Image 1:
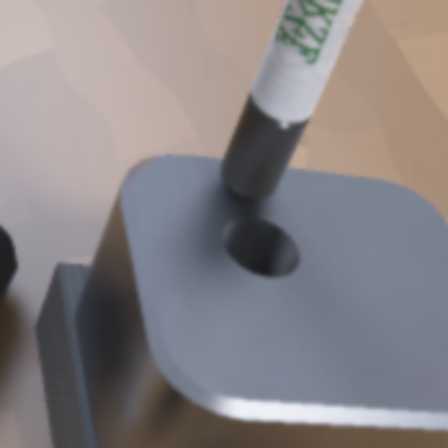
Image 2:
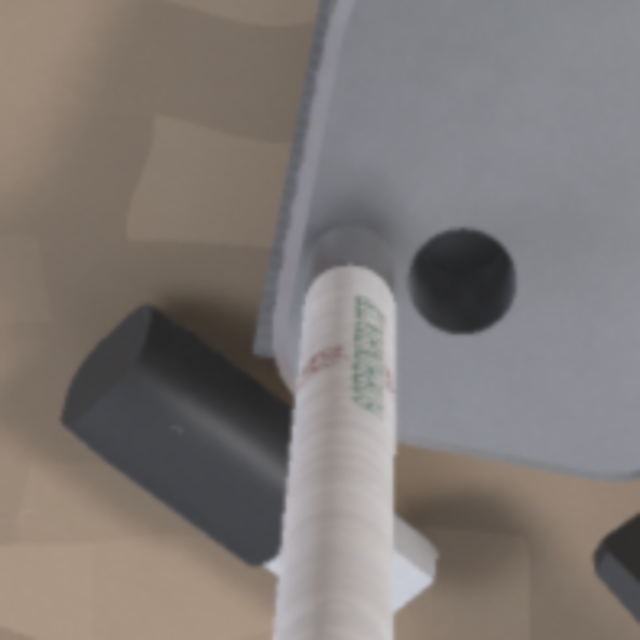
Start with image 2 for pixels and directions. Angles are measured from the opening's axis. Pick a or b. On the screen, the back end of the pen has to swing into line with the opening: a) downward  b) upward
b
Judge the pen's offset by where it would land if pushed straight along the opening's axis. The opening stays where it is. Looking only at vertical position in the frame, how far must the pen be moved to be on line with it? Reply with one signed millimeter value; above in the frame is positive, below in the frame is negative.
-2.0 mm
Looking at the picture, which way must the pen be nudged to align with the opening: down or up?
Down
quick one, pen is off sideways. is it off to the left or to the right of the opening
to the left
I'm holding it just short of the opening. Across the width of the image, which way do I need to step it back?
To the right.
